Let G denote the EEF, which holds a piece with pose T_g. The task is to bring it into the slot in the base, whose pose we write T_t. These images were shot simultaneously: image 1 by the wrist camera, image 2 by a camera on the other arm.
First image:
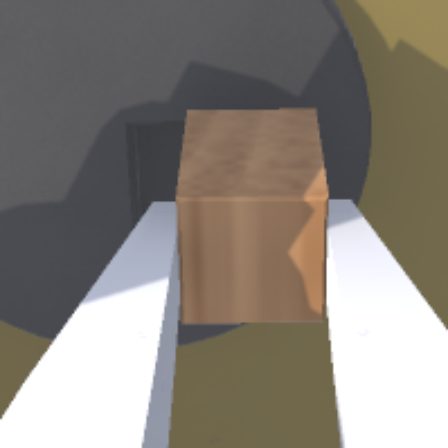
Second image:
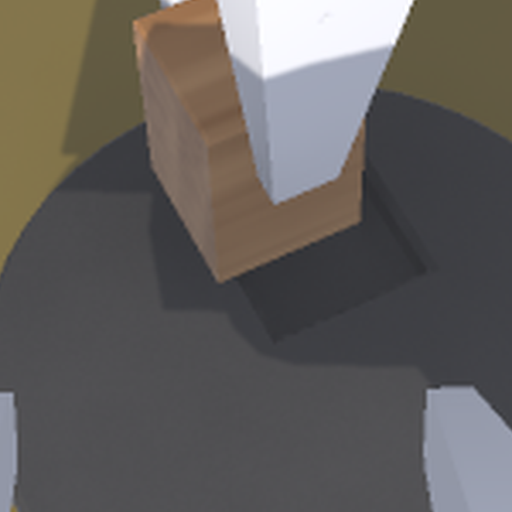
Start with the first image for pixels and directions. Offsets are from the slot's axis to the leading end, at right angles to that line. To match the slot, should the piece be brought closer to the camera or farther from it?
Farther
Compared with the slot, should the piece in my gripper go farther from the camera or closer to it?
It should go farther from the camera.
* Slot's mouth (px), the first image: (201, 187)
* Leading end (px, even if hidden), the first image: (252, 165)
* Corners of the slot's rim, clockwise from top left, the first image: (132, 128), (267, 127), (267, 243), (139, 243)
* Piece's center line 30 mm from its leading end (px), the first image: (252, 247)
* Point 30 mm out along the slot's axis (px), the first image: (194, 271)
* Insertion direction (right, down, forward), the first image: [-0.01, -0.44, 0.90]
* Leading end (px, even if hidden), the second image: (254, 196)
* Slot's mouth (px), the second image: (314, 235)
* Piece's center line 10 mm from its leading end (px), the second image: (253, 157)
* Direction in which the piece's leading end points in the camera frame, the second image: [0.03, 0.49, 0.87]
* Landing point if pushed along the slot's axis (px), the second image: (254, 201)
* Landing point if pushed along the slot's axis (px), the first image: (252, 161)
